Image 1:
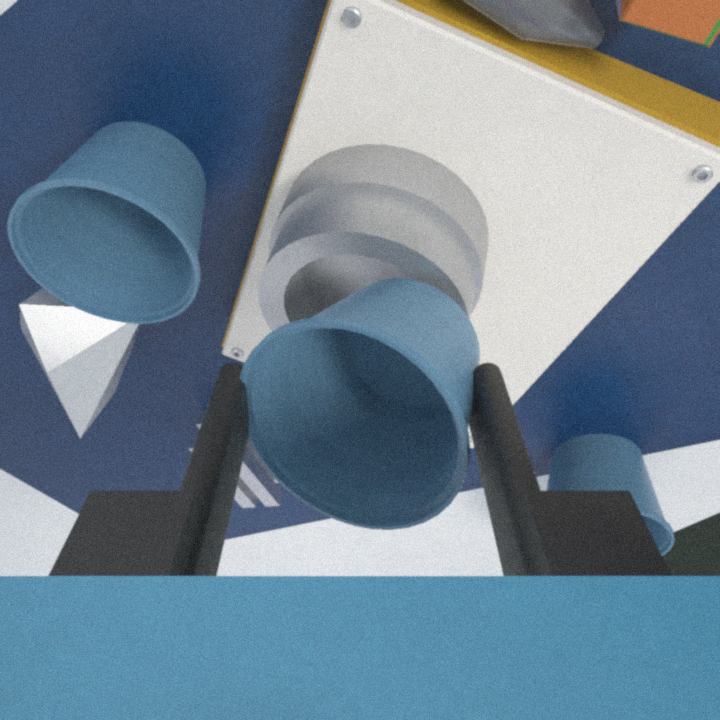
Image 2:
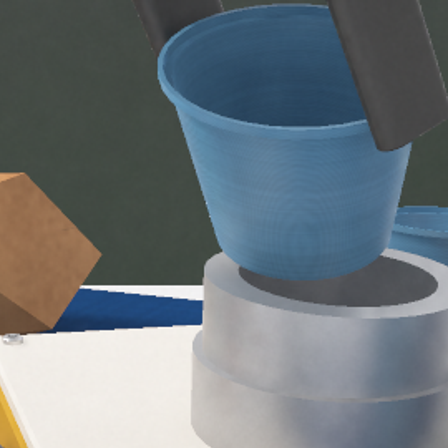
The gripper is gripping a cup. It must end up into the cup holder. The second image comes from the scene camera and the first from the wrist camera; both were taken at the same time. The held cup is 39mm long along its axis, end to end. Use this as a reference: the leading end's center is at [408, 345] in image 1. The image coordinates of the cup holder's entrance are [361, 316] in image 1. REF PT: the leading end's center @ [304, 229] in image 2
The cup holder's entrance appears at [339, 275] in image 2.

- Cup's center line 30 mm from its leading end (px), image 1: [362, 409]
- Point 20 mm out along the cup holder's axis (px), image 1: [345, 374]
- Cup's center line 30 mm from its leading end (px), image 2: [299, 104]
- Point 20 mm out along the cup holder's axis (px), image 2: [345, 182]
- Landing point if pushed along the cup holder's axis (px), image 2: [303, 258]
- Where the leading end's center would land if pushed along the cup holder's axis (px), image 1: [412, 327]

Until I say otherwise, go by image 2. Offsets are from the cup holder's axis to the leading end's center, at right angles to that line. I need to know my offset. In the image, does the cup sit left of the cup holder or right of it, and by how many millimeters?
Left of it, 8.0 mm

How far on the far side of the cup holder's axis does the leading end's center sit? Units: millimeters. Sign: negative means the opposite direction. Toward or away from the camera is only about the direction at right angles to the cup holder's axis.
11.0

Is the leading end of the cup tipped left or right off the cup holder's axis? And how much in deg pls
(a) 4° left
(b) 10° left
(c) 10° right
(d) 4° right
d

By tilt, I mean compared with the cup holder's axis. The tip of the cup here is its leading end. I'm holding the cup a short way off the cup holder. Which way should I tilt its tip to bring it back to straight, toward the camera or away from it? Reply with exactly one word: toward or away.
toward

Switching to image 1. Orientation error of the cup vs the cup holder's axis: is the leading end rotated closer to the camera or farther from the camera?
Farther

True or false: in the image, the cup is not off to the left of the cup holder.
True

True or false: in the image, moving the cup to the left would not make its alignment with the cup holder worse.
True

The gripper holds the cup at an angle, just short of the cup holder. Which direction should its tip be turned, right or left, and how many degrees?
Left, 14 degrees
